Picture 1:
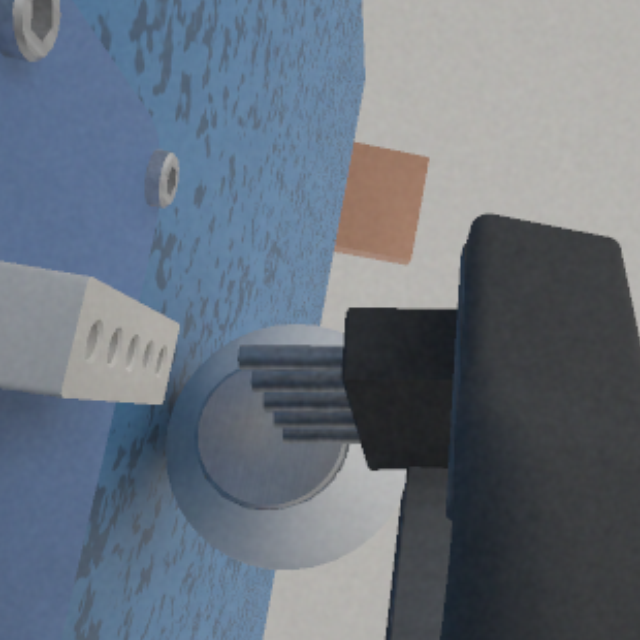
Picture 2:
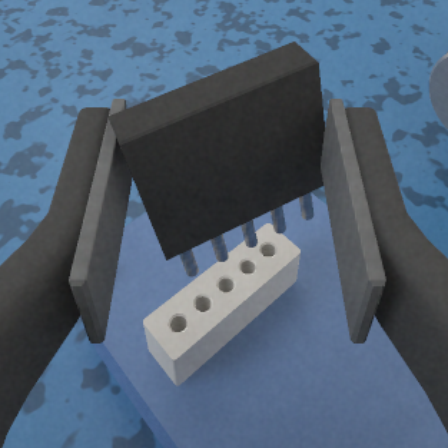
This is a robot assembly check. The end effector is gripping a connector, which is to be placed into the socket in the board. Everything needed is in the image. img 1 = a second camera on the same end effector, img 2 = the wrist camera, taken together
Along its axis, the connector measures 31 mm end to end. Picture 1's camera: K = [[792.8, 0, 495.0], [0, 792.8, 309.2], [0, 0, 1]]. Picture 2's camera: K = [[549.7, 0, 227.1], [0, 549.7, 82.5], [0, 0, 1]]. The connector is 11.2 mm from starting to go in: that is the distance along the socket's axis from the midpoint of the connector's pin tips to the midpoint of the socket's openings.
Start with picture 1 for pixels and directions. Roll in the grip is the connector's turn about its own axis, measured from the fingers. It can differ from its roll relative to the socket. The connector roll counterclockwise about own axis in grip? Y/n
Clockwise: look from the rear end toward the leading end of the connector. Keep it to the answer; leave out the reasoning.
Yes
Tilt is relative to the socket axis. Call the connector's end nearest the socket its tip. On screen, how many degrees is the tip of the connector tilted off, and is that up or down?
9.0°, down
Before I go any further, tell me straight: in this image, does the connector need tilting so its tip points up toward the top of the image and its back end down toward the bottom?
Yes
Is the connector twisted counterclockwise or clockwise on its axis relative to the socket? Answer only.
Clockwise
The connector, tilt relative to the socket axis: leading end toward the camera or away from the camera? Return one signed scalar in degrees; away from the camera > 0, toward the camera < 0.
5.6
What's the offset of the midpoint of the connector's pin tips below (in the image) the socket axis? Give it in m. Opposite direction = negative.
0.002
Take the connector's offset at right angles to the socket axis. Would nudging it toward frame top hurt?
No
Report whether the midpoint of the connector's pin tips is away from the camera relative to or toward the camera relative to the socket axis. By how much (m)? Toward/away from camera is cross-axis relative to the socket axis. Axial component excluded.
Away, 0.003 m
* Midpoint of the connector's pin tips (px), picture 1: (265, 400)
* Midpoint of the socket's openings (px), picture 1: (133, 353)
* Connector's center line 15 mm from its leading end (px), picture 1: (429, 400)
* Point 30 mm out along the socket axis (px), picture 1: (474, 408)
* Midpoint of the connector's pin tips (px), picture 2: (251, 242)
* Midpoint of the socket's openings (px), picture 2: (226, 284)
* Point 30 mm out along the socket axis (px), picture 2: (225, 165)
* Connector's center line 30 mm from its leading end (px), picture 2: (215, 94)
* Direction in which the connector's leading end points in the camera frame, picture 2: [0.18, 0.79, 0.59]
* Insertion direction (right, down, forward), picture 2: [0.00, 0.77, 0.64]
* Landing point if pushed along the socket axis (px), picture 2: (249, 280)
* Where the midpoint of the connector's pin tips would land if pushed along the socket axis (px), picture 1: (138, 380)
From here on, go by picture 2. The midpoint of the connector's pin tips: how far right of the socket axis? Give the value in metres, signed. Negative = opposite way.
0.004
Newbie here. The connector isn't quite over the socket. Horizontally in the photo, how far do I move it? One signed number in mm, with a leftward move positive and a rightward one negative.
+4 mm
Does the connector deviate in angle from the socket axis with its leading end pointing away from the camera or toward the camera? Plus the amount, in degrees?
Toward, 2.5°
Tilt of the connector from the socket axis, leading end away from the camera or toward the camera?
Toward
